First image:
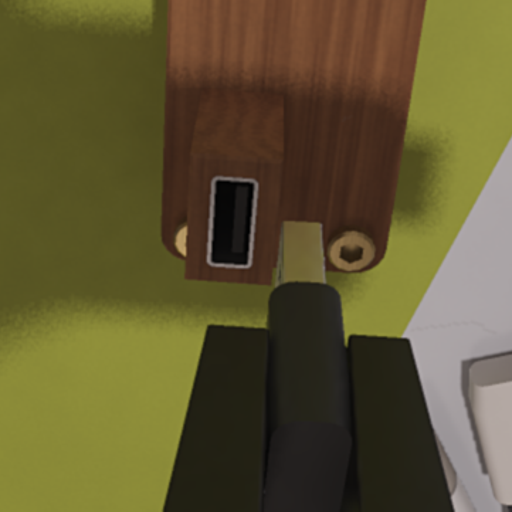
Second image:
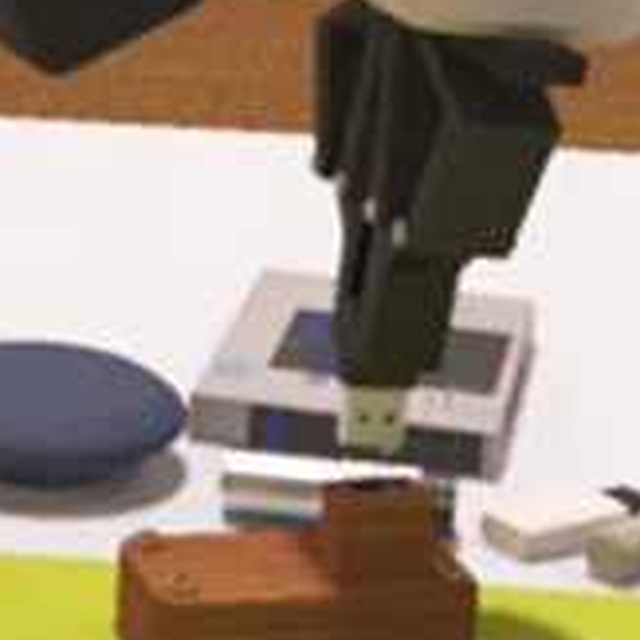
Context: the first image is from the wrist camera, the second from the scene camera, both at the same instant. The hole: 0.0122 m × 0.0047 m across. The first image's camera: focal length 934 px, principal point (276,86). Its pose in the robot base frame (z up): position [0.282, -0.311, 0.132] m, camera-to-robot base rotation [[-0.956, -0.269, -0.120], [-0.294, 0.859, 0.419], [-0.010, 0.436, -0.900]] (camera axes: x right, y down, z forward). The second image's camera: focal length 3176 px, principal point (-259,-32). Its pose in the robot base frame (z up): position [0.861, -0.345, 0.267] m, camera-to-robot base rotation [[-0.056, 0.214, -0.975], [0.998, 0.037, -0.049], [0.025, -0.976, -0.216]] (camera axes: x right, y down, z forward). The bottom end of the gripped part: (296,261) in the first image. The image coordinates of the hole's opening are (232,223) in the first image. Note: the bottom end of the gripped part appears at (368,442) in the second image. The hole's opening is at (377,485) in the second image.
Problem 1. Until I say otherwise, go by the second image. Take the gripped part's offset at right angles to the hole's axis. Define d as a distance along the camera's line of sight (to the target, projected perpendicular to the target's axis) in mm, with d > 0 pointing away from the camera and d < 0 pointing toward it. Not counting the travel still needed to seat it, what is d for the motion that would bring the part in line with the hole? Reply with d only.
-7.6
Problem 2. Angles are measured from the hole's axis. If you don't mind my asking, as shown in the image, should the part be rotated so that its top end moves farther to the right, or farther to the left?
Its top end should move 3° farther to the left.
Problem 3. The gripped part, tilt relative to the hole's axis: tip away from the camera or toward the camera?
toward
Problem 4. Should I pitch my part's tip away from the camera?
Yes.
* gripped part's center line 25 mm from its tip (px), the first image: (303,438)
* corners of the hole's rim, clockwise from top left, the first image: (215,179), (254,182), (248,265), (210,262)
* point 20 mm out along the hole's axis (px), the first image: (221,334)
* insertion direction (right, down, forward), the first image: [0.01, -0.44, 0.90]
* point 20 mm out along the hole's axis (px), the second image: (384,388)
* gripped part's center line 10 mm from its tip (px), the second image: (375,394)
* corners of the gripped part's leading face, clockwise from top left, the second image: (335,437), (393,439), (401,447), (343,445)
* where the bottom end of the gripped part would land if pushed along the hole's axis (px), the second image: (366,470)
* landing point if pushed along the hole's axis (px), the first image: (296,232)
